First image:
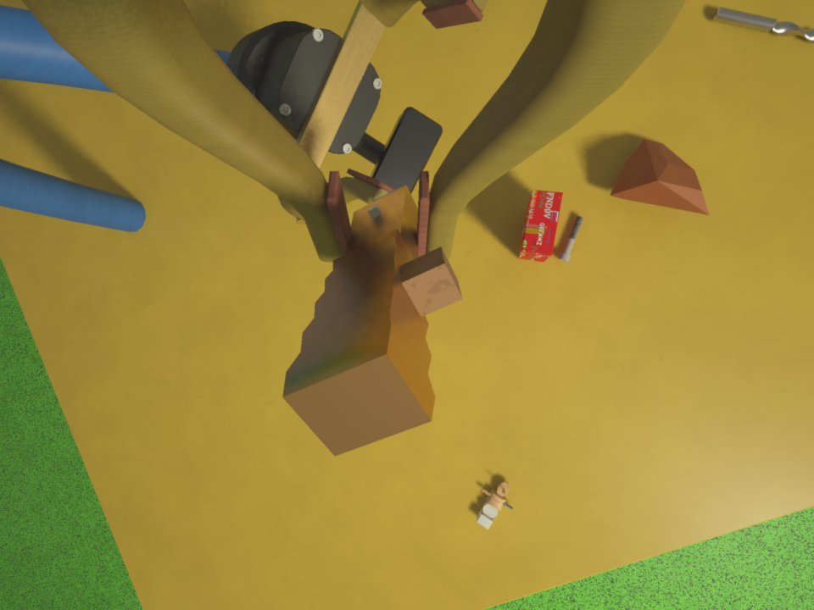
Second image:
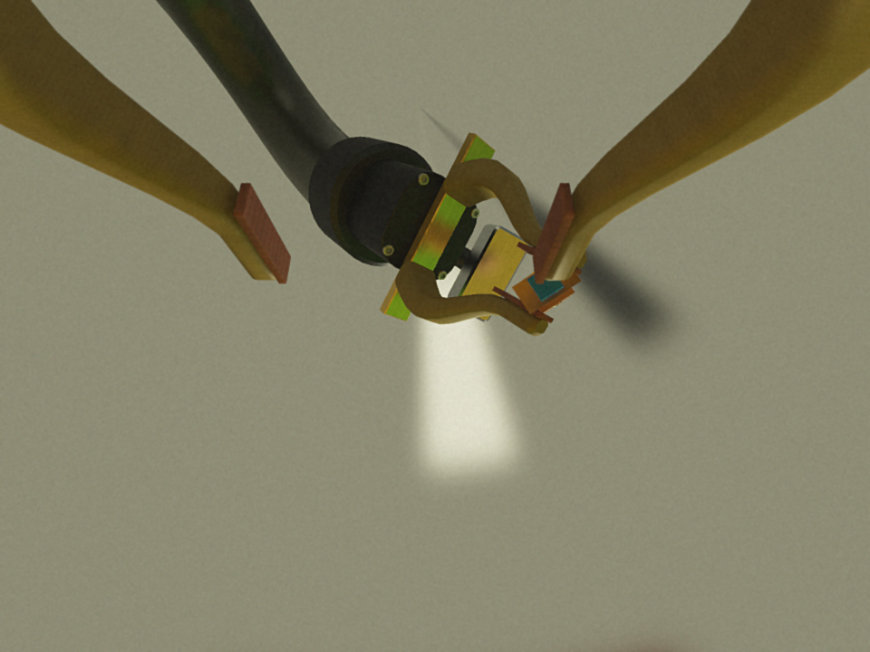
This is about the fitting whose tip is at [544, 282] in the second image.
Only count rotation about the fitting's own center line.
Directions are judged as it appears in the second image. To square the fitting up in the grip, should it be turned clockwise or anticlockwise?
Anticlockwise

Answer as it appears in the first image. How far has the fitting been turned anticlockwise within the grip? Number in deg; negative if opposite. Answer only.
27

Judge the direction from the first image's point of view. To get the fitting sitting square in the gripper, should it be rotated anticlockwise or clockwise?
Clockwise

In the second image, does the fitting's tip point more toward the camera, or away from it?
Toward
